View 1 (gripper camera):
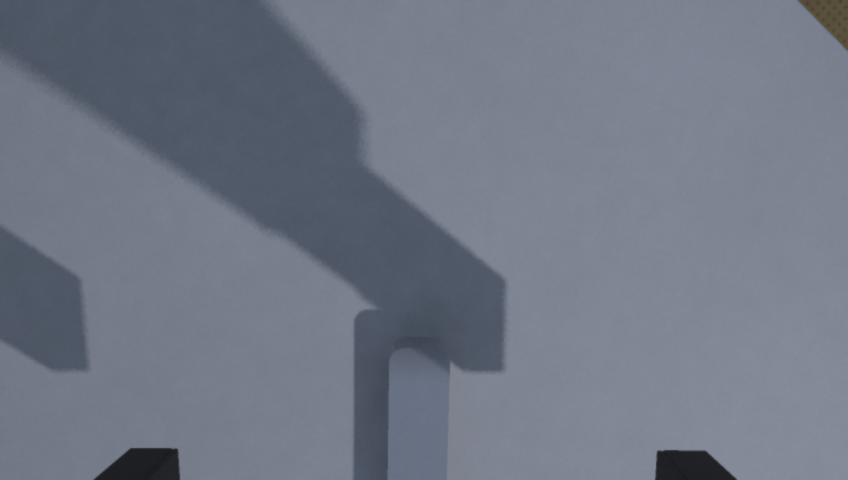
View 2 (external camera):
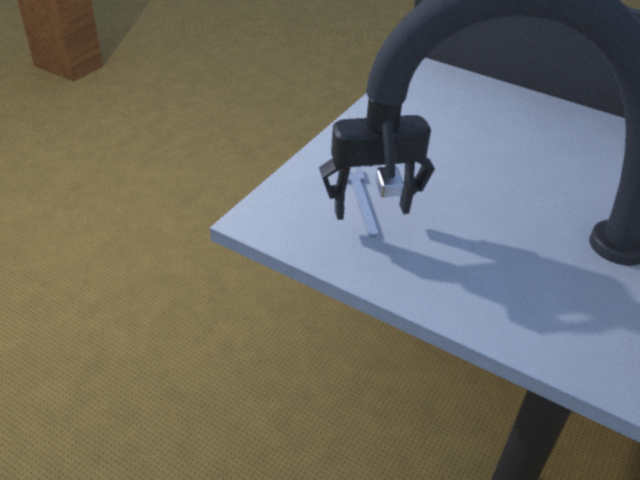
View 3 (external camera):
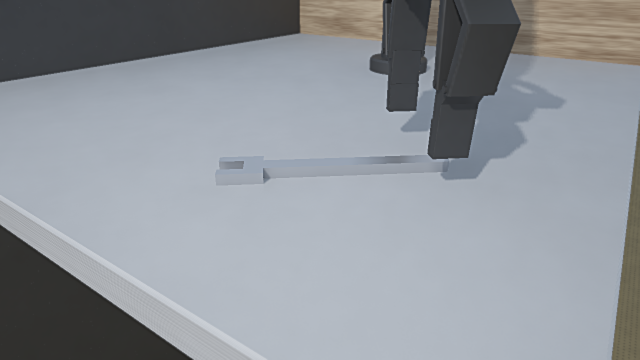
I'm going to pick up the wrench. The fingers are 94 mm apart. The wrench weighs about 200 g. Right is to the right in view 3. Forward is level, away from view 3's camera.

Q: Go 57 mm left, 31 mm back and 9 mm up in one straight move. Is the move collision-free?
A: Yes
